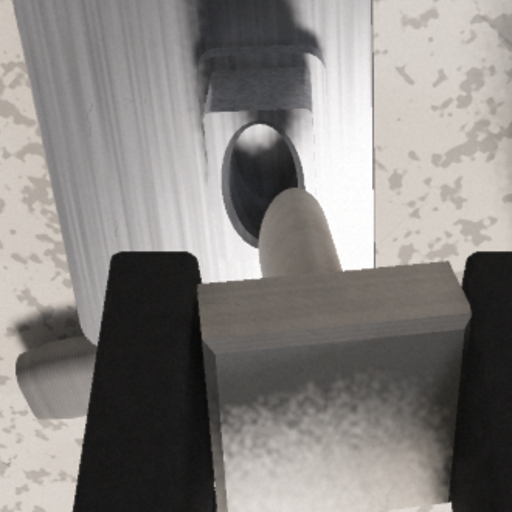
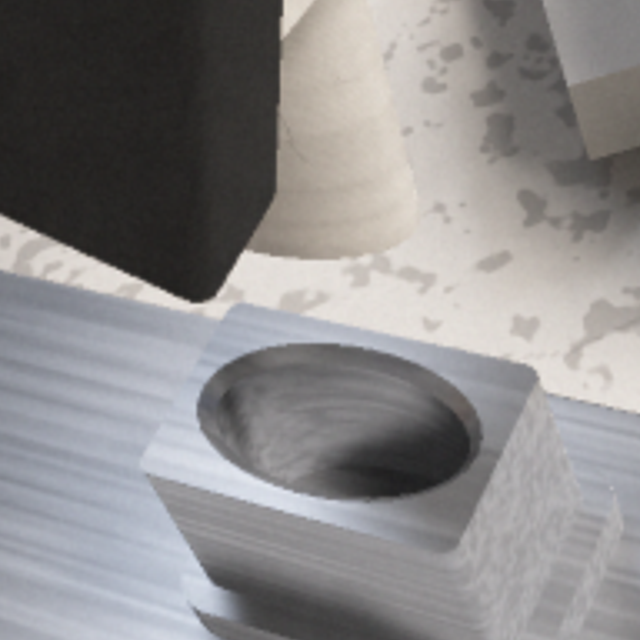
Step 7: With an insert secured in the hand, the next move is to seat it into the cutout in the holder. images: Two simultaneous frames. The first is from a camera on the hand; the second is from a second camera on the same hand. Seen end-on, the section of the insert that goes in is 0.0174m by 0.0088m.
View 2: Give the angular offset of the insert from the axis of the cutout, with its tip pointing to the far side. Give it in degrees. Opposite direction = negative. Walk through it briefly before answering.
If it were straight, the insert would be seen about 45° from end-on
It's seen about 50° from end-on
Its rear end leans 50 - 45 = 5° to the far side, so its tip points to the near side
Final answer: -5

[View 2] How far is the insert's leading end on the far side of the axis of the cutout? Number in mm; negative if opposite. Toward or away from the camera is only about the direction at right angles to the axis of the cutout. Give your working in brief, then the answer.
View 2: tip at (287, 206), cutout at (335, 419)
View 1: tip at (294, 248), cutout at (263, 188)
Let g be the gap along the axis, d the offset away from view 2's camera, and s the offset to the right in view 2
s ≈ 2.9 mm
In view 2 it looks 12.3 mm out along the axis: 0.63 g + 0.78 d - 0.01 s = 12.3
In view 1 it looks 7.1 mm out along the axis: 0.48 g - 0.69 d + 0.54 s = 7.1
Solving: g = 15.8 mm, d = 3.0 mm
Final answer: 3.0

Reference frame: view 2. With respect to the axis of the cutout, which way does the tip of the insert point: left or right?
Left

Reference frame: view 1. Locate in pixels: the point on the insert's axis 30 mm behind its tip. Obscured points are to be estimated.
(336, 414)

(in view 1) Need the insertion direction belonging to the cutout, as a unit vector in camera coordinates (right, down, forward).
[-0.03, -0.56, 0.83]

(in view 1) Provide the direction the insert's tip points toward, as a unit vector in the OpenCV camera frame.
[-0.16, -0.56, 0.81]

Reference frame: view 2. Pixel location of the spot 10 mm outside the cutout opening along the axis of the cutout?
(288, 322)

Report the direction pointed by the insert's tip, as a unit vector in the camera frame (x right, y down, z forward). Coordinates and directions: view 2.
[0.24, 0.73, 0.63]

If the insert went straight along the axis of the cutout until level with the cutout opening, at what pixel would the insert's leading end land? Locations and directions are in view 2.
(360, 366)

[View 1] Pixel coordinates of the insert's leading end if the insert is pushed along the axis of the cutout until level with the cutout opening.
(294, 185)

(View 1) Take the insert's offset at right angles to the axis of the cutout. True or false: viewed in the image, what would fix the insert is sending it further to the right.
False
